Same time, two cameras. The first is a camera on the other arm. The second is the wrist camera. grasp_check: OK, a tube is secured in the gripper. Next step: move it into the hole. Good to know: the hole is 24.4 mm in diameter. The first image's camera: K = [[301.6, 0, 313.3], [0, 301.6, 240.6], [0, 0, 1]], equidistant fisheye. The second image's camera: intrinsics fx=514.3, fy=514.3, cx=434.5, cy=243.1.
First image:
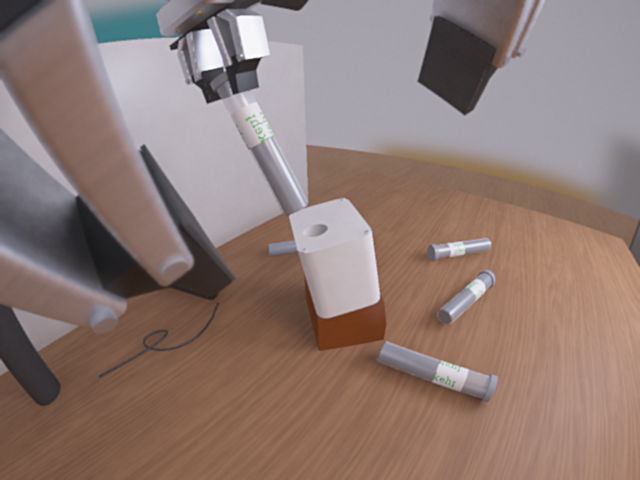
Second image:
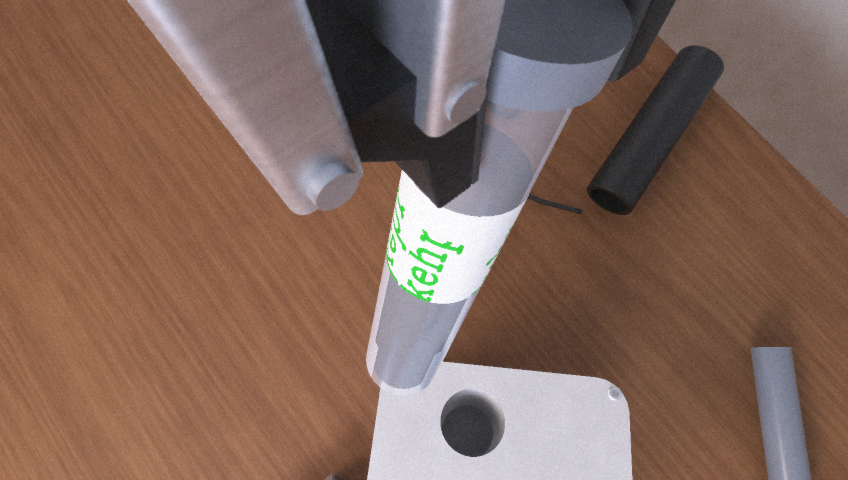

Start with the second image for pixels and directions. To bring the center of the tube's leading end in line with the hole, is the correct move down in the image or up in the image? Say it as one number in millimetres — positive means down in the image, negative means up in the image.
15.6

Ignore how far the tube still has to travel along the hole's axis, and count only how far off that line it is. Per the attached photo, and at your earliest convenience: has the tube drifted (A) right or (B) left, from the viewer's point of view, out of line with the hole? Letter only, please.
B

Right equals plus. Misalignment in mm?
-24.0 mm

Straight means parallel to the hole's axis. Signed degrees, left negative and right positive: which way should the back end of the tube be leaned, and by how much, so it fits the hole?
-12°

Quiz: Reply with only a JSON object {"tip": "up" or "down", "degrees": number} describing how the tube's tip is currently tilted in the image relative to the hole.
{"tip": "down", "degrees": 11}
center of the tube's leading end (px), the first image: (296, 209)
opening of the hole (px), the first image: (315, 230)
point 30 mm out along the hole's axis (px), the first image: (308, 202)
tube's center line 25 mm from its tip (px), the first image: (282, 182)
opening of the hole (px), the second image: (472, 421)
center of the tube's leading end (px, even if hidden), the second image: (402, 360)
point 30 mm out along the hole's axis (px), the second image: (477, 413)
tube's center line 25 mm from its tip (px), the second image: (413, 327)
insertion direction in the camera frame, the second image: [0.02, 0.41, 0.91]
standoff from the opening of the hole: 37.4 mm
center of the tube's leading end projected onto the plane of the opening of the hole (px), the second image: (409, 379)
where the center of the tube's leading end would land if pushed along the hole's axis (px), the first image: (306, 247)

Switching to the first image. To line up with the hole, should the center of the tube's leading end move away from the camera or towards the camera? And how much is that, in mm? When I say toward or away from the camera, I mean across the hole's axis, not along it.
26.1 mm away

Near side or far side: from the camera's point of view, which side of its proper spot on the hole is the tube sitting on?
Near side
